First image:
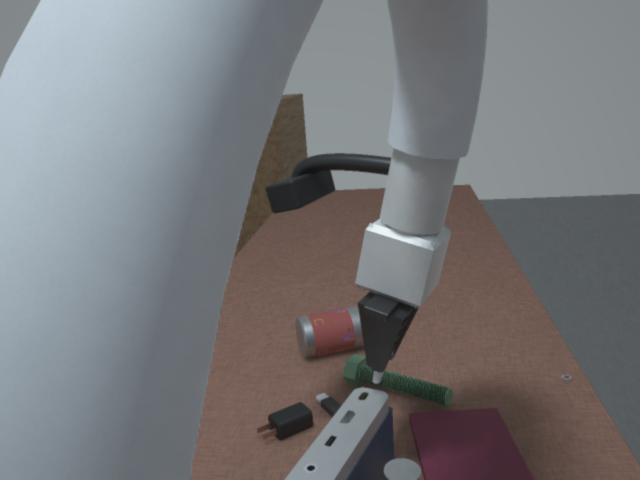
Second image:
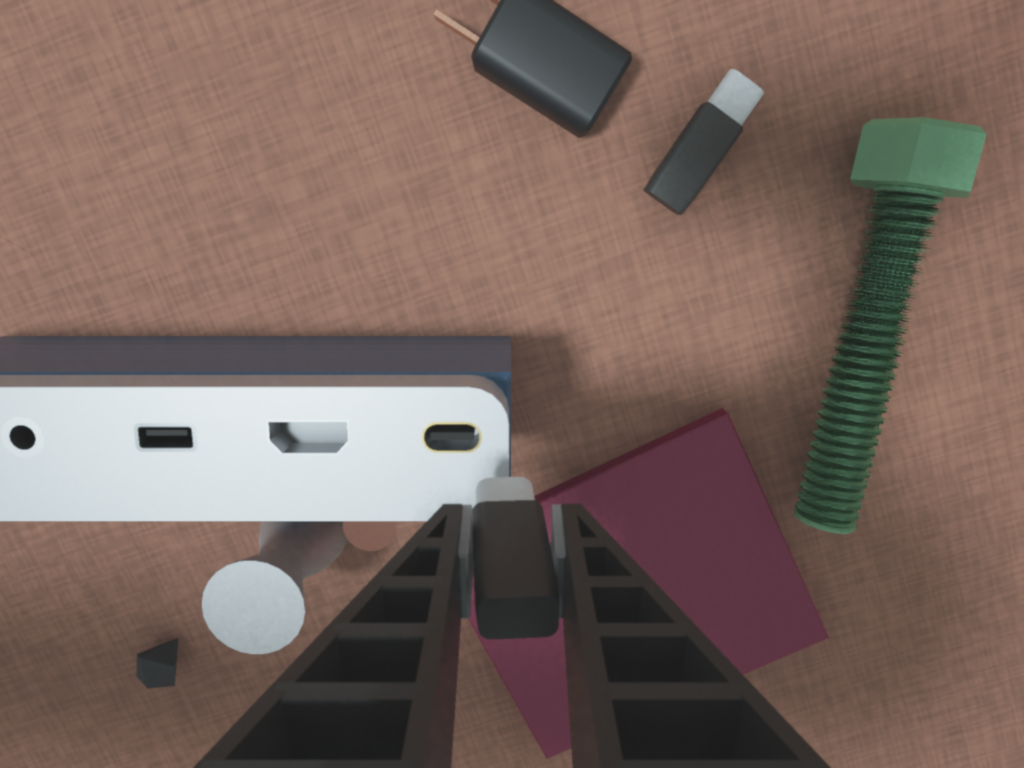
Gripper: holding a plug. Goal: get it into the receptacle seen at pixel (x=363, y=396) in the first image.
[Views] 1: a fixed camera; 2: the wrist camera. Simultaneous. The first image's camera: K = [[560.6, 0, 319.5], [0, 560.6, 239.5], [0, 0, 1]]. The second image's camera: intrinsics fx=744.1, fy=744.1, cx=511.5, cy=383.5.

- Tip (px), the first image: [377, 380]
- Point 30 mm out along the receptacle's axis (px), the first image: [361, 365]
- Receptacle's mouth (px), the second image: [451, 437]
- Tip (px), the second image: [503, 488]
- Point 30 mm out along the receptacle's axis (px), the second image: [439, 481]
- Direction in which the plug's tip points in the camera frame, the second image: [-0.07, -0.38, 0.92]
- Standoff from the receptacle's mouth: 10.8 mm
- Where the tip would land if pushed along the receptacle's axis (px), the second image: [504, 472]
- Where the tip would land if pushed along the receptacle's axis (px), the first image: [377, 390]
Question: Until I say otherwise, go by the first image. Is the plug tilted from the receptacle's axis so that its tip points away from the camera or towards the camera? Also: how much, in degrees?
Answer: 0 degrees
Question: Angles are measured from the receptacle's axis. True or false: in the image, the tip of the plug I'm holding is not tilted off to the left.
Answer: False
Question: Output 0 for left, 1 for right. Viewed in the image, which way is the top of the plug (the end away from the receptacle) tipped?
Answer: 1
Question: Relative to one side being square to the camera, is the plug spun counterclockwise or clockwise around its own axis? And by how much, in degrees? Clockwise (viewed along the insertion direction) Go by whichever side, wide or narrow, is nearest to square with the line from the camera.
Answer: Hard to tell from this view: probably between 26 degrees clockwise and 3 degrees counterclockwise. A closer look or another angle would help.
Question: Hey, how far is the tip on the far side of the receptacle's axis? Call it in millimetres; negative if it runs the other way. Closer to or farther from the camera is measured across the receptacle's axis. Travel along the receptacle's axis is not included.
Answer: +7.9
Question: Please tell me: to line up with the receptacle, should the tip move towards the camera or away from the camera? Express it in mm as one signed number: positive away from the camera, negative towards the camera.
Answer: -7.9
